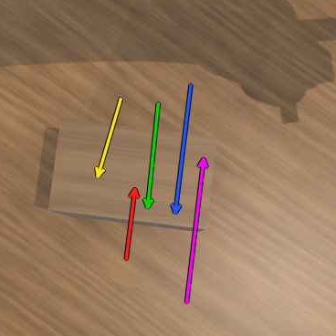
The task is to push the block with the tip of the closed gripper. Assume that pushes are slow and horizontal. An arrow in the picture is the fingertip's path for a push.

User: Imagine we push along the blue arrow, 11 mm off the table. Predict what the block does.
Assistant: It slides, and turns clockwise by about 60° (seen from above).
